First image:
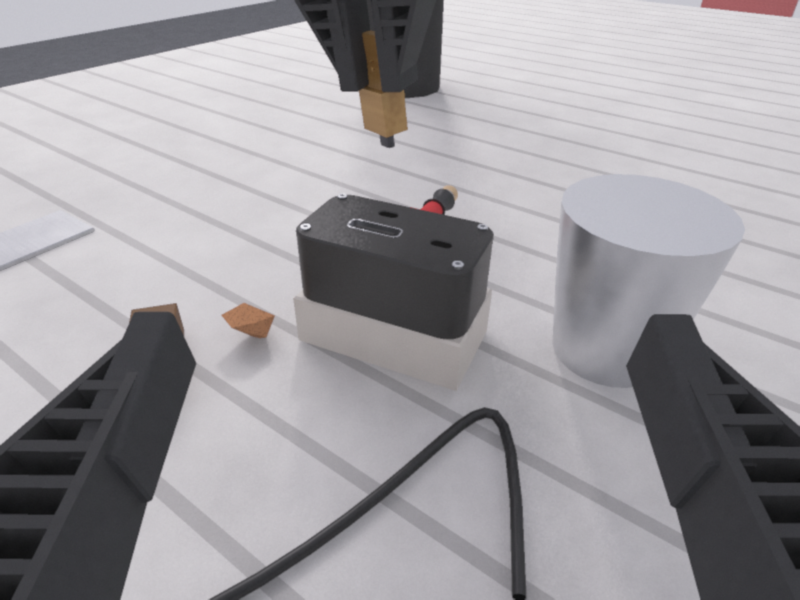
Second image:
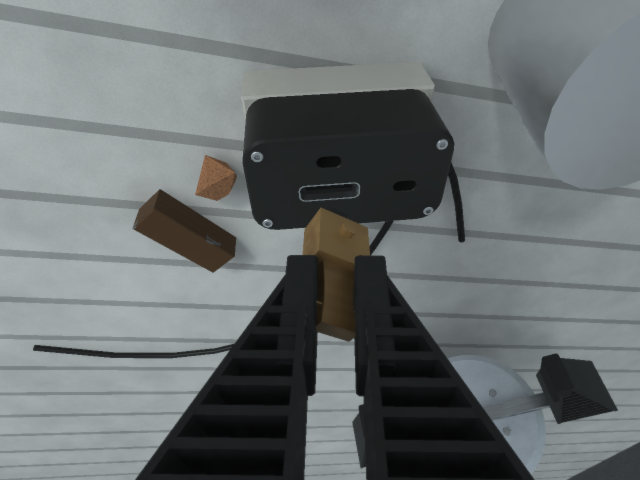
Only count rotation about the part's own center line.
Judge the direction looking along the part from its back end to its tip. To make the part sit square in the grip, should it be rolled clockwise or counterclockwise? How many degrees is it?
Counterclockwise, 30.1°
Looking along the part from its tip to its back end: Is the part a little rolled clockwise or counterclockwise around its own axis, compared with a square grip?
Counterclockwise
